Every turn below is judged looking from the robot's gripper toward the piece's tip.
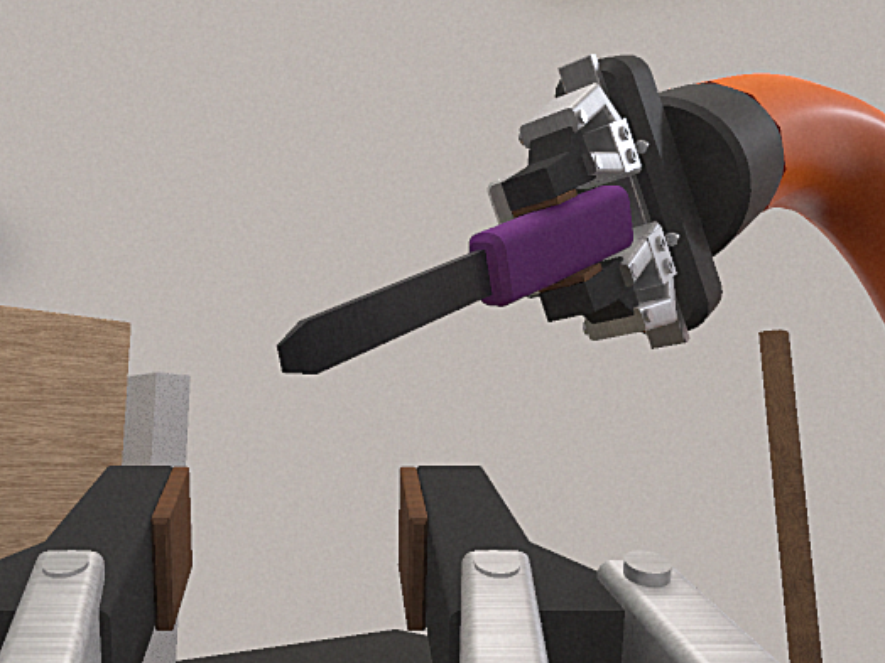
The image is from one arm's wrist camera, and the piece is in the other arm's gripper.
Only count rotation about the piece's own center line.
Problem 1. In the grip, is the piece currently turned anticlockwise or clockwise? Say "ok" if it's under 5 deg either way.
Anticlockwise

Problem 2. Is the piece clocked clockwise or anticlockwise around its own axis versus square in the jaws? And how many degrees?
Anticlockwise, 12 deg
